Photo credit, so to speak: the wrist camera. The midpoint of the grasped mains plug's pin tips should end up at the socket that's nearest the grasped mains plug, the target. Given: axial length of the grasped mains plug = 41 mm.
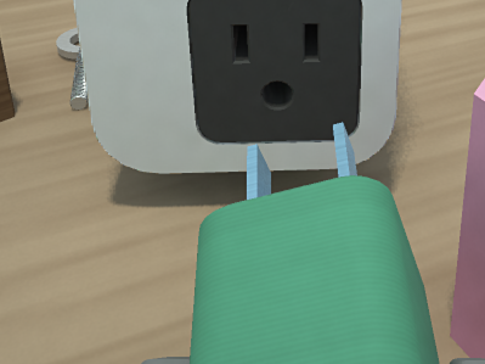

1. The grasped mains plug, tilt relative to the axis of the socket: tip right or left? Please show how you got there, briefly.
Tip at [310, 169]
20 mm back along its center line: [319, 289]
If it were straight, that would be at [314, 269]
The difference has a component of 5.3 px right
At about 7.9 px/mm, that's 5.3 / 7.9 = 0.7 mm
Its back end leans asin(0.7 / 20) = 2° that way, so its tip points left
=> Left

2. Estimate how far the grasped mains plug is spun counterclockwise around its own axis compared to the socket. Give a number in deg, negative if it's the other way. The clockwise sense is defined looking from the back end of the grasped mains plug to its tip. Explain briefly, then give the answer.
Across its tip, its midline runs from [265, 181] to [356, 158]
Matched to the socket, that would run from [262, 172] to [358, 167]
So it's rolled about 16° counterclockwise
=> 16

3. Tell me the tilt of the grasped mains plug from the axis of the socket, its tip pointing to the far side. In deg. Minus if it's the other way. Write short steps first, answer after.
If it were straight, the grasped mains plug would be seen about 38° from end-on
It's seen about 48° from end-on
Its back end leans 48 - 38 = 10° to the far side, so its tip points to the near side
=> -10

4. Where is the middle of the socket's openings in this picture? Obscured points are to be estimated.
[276, 68]

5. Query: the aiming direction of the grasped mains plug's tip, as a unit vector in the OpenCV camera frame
[-0.08, -0.58, 0.81]

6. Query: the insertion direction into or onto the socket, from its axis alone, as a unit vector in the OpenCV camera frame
[-0.05, -0.43, 0.90]

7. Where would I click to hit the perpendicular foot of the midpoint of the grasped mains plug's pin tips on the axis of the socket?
[273, 170]

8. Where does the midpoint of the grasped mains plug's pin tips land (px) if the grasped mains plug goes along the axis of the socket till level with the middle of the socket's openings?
[306, 67]
